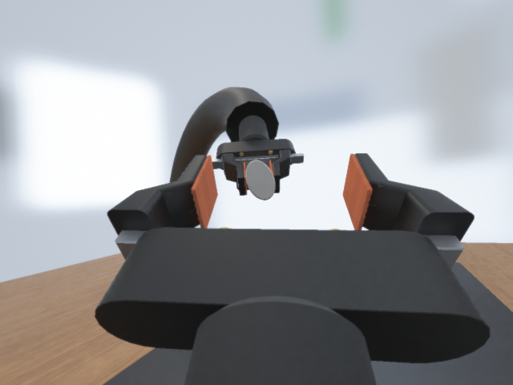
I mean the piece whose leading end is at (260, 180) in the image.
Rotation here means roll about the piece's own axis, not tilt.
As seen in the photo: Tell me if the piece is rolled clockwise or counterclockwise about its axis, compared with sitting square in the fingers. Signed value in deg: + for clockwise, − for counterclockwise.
-18
